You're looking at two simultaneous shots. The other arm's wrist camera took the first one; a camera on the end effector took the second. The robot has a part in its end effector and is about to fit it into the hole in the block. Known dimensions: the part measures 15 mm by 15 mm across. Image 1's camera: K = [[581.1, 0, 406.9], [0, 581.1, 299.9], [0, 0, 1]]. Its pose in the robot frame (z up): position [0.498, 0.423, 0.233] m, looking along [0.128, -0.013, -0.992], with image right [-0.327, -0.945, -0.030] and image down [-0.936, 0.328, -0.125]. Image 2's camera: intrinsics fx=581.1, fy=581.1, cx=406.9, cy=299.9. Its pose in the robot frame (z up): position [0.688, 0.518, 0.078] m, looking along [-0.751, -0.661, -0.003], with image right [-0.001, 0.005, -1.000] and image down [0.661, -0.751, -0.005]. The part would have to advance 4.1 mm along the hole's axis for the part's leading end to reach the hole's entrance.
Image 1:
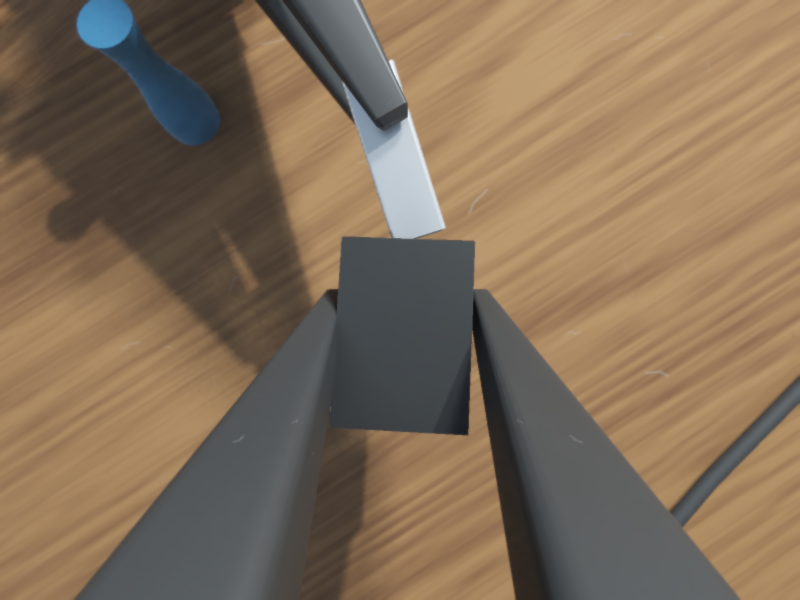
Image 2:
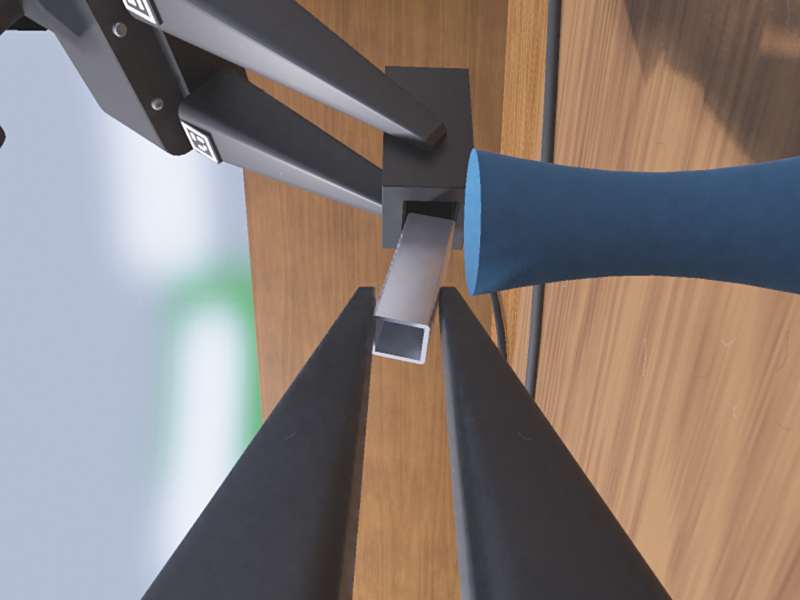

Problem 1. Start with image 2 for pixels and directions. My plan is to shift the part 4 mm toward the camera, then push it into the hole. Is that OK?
Not yet. Tilt the part's back end 10° right and 21° away from the camera, pivoting on its tip. Then make that move, and guide it straight in.
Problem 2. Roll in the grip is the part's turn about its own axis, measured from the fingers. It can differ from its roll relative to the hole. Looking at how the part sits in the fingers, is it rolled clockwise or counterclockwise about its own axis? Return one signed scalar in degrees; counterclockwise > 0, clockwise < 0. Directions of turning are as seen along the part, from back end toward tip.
-4
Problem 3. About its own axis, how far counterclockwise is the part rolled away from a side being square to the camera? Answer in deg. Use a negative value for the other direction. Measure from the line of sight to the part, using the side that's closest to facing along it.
7
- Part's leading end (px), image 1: (419, 236)
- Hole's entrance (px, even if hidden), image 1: (404, 250)
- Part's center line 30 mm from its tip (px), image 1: (387, 135)
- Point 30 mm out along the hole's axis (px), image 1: (409, 149)
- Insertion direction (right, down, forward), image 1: [-0.05, 0.99, -0.13]
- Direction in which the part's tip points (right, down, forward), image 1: [0.30, 0.95, 0.07]
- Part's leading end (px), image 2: (429, 235)
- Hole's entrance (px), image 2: (429, 217)
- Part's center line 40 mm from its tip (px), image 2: (404, 322)
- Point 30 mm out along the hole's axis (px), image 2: (431, 302)
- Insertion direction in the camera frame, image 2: [0.00, -0.89, 0.45]
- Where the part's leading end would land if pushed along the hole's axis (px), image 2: (429, 225)
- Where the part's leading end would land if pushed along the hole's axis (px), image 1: (419, 250)
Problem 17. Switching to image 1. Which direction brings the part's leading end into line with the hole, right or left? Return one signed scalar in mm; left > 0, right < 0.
4
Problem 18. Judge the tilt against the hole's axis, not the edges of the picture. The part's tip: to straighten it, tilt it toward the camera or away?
Toward, by 12°.
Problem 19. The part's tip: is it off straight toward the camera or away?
Away, by 12°.
